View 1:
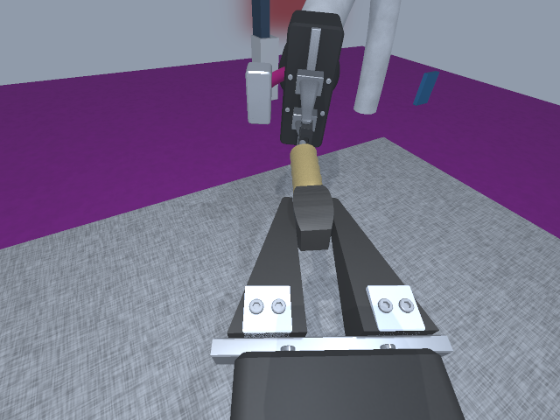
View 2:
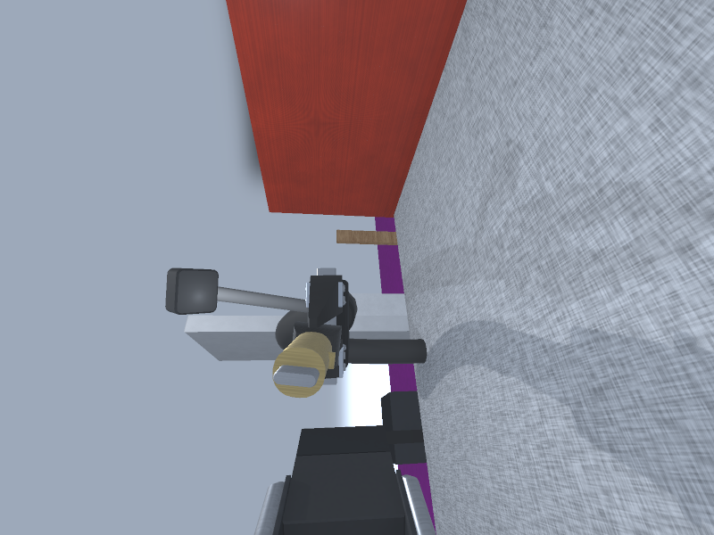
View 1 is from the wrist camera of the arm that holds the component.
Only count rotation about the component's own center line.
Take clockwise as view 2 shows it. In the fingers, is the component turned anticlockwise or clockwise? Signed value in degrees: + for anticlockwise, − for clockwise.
-7
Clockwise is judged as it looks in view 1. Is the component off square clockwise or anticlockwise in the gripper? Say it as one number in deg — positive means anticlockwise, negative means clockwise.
+7
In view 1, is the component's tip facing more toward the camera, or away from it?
away
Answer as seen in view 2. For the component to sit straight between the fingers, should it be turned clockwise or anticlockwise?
anticlockwise
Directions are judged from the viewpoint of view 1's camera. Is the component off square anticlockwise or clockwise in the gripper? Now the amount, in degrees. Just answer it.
anticlockwise, 7 degrees
